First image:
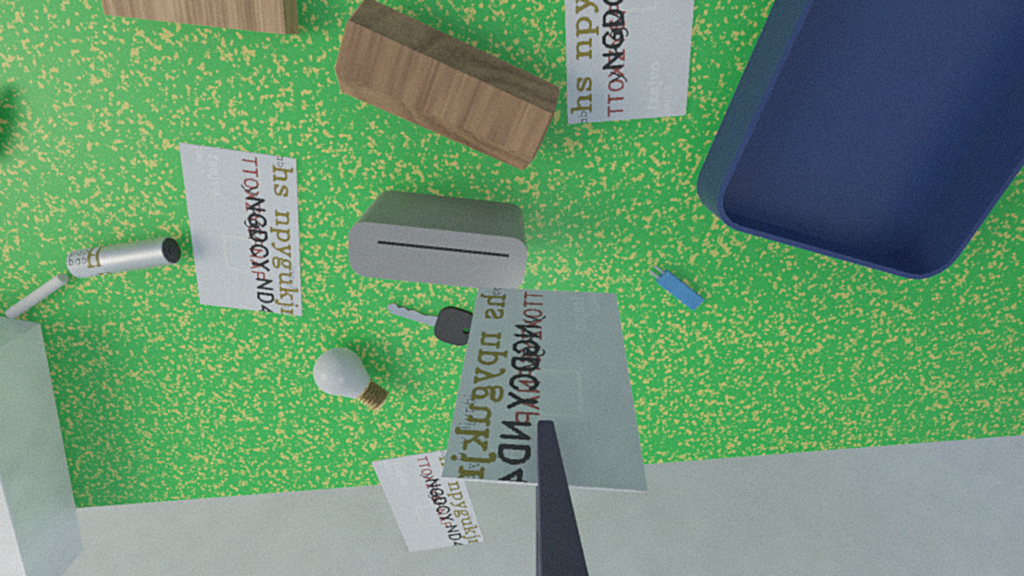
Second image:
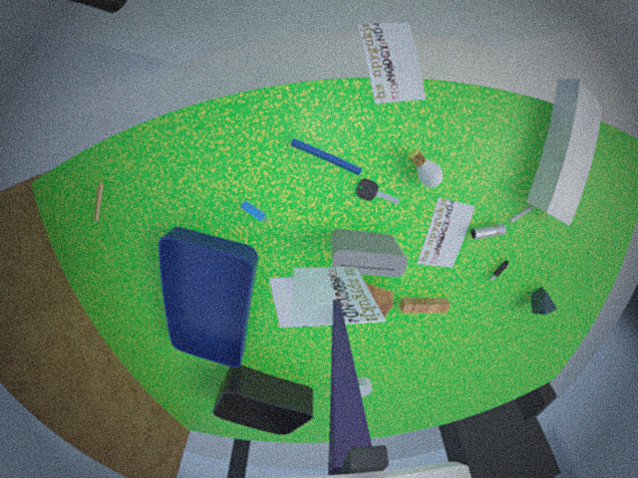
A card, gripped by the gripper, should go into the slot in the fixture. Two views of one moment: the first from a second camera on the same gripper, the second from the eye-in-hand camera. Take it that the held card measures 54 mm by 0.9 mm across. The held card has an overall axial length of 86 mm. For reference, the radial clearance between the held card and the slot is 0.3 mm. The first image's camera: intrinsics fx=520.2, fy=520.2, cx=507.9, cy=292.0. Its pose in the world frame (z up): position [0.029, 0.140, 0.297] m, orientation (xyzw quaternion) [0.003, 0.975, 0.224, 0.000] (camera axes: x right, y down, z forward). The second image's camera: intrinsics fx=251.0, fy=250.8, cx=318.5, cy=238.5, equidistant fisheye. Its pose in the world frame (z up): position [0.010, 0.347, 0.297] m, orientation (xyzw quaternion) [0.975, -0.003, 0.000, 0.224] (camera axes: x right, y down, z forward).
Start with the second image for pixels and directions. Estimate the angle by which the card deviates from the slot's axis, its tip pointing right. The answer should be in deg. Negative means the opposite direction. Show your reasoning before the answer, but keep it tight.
Tip at (325, 267)
50 mm back along its center line: (332, 294)
If it were straight, that would be at (326, 305)
The difference has a component of 7.7 px right
At about 1.43 px/mm, that's 7.7 / 1.43 = 5.4 mm
Its tail end leans asin(5.4 / 50) = 6° that way, so its tip points left
Answer: -6

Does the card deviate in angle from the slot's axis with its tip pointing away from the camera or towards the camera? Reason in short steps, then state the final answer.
Tip at (325, 267)
50 mm back along its center line: (332, 294)
If it were straight, that would be at (326, 305)
The difference has a component of 9.1 px towards the camera
At about 1.1 px/mm, that's 9.1 / 1.1 = 8.3 mm
Its tail end leans asin(8.3 / 50) = 10° that way, so its tip points away from the camera
Answer: away

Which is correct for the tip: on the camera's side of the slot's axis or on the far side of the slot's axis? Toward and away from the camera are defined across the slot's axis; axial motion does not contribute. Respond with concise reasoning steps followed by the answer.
The second image: tip at (325, 267), slot at (368, 267)
The first image: tip at (546, 290), slot at (443, 249)
Let g be the gap along the axis, d the offset away from the second image's camera, and s the offset to the right in the second image
s ≈ -38.7 mm
In the second image it looks -11.1 mm out along the axis: 0.56 g + 0.82 d + 0.12 s = -11.1
In the first image it looks 3.6 mm out along the axis: 0.38 g - 0.79 d + 0.48 s = 3.6
Solving: g = 17.4 mm, d = -19.7 mm
Answer: camera's side

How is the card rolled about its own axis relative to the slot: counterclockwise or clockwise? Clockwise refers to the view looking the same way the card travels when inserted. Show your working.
Across its tip, its midline runs from (295, 268) to (353, 267)
Matched to the slot, that would run from (295, 265) to (353, 269)
So it's rolled about 6° counterclockwise
Answer: counterclockwise
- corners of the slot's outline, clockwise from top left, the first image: (379, 240), (507, 253), (507, 257), (379, 244)
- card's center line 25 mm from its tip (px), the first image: (546, 332)
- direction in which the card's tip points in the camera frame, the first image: [0.07, -0.60, 0.80]
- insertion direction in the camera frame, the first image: [0.00, -0.44, 0.90]
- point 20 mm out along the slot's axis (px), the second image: (371, 279)
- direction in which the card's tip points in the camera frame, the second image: [-0.07, -0.26, 0.96]
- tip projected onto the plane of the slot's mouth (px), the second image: (324, 258)
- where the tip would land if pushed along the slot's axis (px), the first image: (544, 273)

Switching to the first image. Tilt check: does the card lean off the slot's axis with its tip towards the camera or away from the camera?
towards

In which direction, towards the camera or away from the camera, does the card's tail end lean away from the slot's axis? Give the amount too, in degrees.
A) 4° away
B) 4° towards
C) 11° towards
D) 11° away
D
